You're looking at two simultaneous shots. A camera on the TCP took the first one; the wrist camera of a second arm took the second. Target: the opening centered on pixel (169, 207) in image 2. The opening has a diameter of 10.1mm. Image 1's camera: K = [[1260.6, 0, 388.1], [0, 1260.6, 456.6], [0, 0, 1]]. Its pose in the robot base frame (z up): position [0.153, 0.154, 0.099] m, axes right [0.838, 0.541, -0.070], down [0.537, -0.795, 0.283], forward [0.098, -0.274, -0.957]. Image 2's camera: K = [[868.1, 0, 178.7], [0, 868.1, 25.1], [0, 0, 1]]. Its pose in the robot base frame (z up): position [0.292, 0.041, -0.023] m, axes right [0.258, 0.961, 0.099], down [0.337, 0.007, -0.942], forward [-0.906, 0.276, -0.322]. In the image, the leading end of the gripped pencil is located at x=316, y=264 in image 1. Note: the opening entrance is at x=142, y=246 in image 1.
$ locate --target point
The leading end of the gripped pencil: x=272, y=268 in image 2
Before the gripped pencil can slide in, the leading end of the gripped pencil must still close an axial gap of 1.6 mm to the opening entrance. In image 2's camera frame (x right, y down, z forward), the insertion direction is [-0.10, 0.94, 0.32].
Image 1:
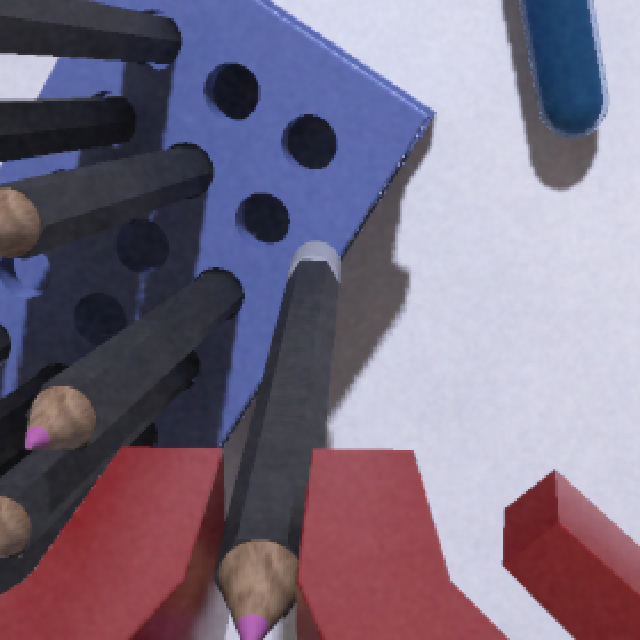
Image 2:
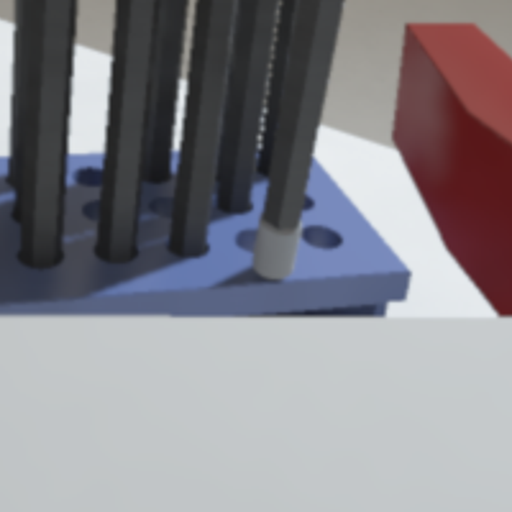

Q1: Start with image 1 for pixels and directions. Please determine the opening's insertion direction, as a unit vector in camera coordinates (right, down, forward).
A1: [0.07, -0.28, 0.96]

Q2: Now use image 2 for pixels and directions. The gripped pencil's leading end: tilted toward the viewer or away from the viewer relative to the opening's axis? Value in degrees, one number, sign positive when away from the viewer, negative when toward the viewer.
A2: +7

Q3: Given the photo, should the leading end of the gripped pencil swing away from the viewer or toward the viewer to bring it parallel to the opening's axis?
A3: toward

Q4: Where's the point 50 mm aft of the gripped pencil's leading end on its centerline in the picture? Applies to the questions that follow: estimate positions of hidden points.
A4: x=310, y=64

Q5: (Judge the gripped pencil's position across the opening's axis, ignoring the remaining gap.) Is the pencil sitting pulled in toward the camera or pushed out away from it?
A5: Pulled in toward the camera, 21.2 mm.

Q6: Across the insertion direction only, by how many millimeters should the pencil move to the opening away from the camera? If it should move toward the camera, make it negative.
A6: +21.2 mm

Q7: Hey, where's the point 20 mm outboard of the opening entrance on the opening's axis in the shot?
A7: x=177, y=132

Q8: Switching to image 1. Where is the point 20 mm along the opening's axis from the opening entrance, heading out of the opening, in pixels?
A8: x=112, y=260

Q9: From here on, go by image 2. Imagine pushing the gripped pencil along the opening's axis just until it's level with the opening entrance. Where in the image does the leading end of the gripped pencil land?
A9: x=271, y=274

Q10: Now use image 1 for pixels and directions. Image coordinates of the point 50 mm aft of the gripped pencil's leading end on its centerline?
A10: x=302, y=342

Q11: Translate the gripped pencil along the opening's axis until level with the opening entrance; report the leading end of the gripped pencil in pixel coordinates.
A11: x=317, y=263

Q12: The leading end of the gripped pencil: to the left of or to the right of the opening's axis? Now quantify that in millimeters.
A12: right, 32.5 mm

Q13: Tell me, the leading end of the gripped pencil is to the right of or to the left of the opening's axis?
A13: right
